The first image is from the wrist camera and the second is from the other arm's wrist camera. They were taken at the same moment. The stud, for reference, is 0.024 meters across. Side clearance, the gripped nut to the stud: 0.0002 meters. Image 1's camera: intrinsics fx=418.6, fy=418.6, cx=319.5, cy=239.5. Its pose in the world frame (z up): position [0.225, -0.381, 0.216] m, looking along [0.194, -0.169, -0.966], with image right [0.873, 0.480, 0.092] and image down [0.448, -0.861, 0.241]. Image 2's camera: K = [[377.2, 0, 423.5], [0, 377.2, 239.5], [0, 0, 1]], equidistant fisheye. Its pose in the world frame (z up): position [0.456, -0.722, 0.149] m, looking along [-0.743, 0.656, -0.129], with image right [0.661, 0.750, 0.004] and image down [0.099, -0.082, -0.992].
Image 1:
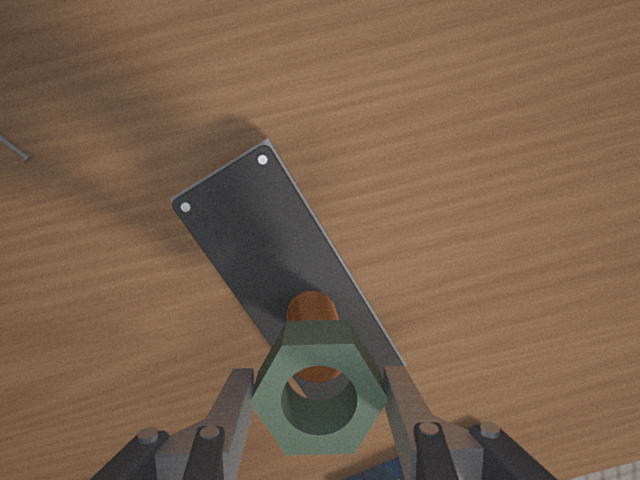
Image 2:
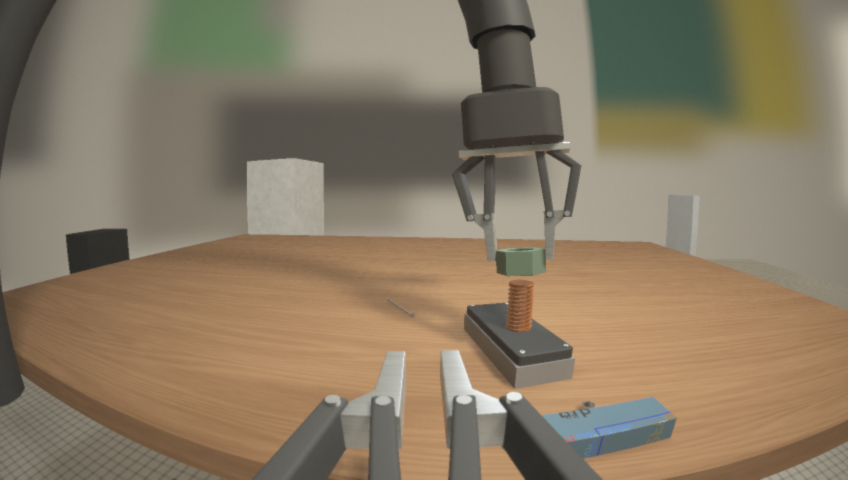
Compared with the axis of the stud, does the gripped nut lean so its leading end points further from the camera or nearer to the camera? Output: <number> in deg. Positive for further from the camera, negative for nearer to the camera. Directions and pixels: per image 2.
-4

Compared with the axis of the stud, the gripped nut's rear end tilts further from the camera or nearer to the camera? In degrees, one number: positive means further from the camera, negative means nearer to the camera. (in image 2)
4

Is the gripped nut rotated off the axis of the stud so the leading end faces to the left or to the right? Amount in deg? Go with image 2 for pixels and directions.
4° right

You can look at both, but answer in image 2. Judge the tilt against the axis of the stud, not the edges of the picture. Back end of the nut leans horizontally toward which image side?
Left
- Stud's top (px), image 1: (318, 357)
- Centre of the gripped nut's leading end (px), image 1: (318, 369)
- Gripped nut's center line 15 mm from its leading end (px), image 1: (319, 391)
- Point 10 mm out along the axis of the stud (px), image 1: (321, 371)
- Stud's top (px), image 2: (521, 282)
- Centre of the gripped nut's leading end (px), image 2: (521, 272)
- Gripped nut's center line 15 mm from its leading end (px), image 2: (520, 255)
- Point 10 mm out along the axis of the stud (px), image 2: (522, 271)
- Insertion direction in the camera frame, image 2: [0.00, 0.99, 0.13]
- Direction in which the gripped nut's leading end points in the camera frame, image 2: [0.05, 1.00, 0.05]
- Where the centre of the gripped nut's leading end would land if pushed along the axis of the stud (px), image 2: (520, 282)
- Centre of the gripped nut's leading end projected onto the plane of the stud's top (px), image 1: (316, 357)

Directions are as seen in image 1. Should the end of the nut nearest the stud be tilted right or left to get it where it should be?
left

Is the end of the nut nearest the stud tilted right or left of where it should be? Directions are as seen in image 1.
right

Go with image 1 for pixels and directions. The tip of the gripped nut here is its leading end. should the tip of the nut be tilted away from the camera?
no

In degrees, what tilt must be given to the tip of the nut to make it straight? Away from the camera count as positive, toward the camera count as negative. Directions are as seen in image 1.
-4°
